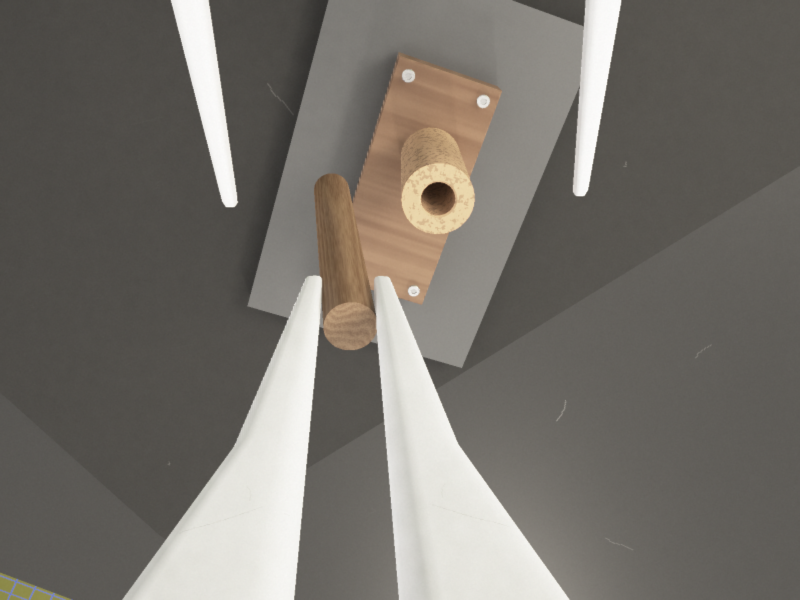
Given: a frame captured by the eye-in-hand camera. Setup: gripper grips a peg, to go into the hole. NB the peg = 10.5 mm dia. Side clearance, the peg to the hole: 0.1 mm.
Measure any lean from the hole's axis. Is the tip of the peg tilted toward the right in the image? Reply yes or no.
no

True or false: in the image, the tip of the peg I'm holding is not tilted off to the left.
False

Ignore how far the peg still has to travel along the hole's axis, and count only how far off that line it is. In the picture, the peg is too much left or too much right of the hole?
Too much left

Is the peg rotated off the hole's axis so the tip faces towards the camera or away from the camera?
Towards

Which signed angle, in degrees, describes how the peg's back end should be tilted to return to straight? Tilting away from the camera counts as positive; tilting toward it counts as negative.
-2°

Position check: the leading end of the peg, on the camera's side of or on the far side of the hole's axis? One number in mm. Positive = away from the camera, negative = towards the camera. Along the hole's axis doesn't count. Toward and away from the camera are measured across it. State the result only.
-2.3
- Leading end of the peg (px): (331, 190)
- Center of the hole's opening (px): (438, 199)
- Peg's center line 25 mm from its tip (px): (335, 218)
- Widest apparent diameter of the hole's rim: 35 px
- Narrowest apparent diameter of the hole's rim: 33 px
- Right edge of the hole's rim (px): (455, 200)
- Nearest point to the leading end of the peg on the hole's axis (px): (438, 203)
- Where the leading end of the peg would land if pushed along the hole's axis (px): (332, 186)
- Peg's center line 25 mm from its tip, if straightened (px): (323, 215)
